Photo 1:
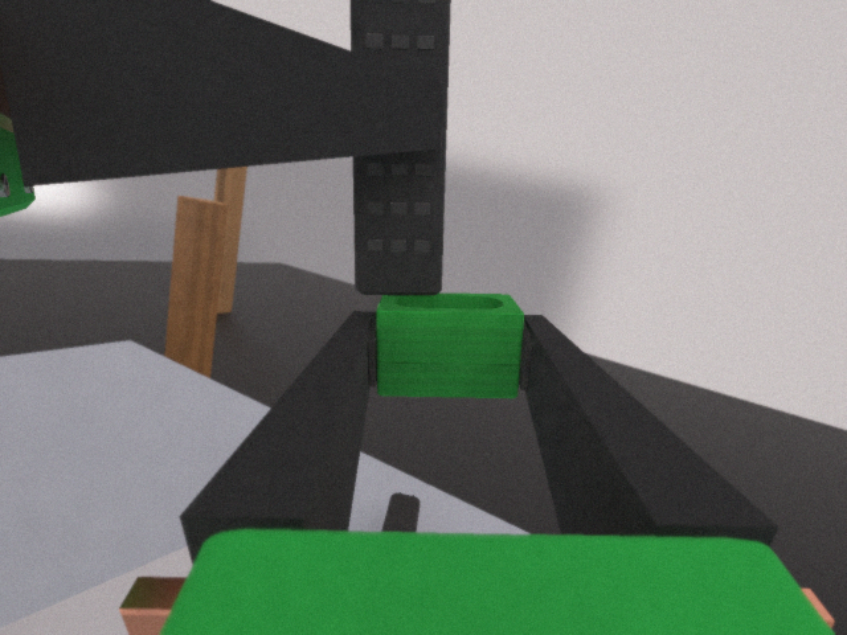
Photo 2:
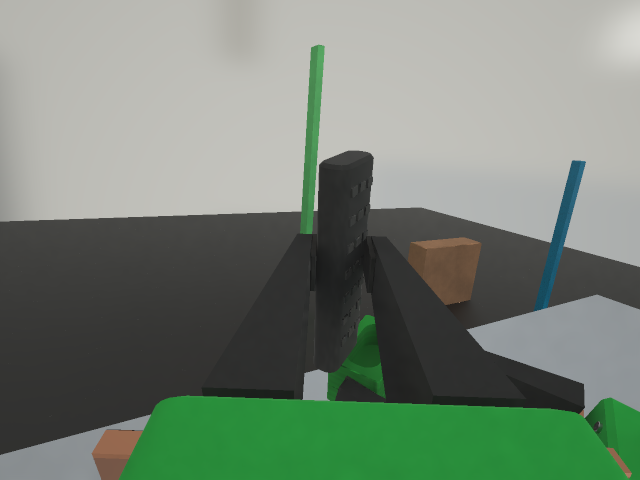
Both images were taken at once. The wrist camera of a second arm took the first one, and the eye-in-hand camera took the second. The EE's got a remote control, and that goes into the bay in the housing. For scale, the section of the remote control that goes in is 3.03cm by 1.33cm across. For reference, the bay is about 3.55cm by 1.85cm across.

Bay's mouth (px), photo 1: (448, 301)
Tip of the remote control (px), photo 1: (398, 292)
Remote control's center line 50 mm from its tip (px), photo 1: (399, 141)
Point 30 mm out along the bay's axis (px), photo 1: (451, 207)
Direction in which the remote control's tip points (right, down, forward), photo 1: [-0.02, 0.96, 0.27]
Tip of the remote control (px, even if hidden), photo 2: (335, 353)
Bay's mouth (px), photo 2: (372, 344)
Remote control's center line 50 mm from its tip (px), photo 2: (341, 268)
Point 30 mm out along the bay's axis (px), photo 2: (377, 296)
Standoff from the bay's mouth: 0.2 mm
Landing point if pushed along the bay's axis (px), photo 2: (335, 353)
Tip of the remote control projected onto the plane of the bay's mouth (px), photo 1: (398, 292)
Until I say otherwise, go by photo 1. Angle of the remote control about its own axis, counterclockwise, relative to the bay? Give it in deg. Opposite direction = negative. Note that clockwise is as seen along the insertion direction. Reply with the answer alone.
+3
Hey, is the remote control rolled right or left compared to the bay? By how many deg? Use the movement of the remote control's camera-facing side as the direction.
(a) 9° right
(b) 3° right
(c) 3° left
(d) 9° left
b
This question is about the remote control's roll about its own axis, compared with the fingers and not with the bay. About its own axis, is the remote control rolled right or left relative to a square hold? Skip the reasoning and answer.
Left
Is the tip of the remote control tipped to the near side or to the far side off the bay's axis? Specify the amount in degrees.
0°
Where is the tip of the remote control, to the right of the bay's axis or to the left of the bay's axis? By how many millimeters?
Left, 17.1 mm
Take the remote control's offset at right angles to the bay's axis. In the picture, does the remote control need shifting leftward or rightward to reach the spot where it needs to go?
It needs shifting rightward.
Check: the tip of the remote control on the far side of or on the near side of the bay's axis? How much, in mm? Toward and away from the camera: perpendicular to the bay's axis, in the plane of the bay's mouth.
Far side, 12.3 mm
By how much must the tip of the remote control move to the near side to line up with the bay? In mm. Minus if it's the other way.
+12.3
